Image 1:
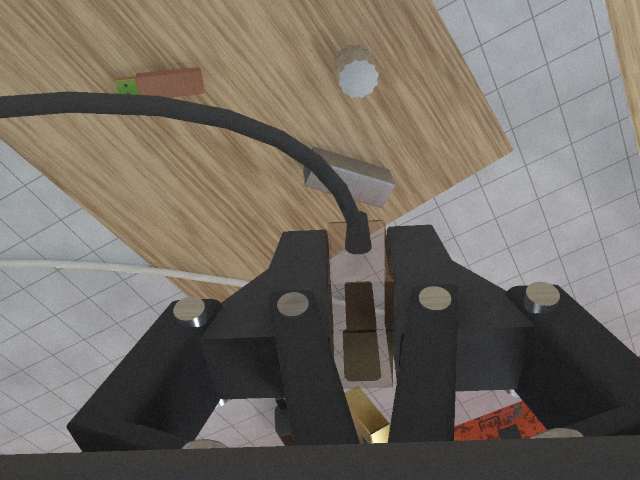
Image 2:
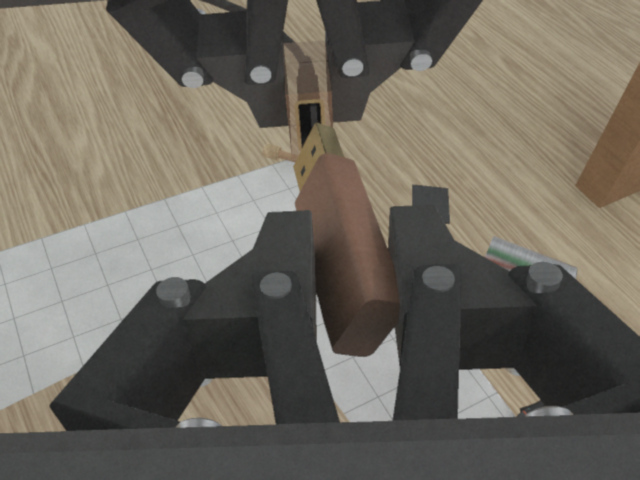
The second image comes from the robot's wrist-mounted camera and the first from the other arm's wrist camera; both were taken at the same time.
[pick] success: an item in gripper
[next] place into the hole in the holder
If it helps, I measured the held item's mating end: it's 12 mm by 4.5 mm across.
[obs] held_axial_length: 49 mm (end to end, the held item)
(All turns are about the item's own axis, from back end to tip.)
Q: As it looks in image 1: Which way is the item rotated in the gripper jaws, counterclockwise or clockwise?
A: Counterclockwise
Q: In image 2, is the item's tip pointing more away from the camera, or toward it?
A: Away
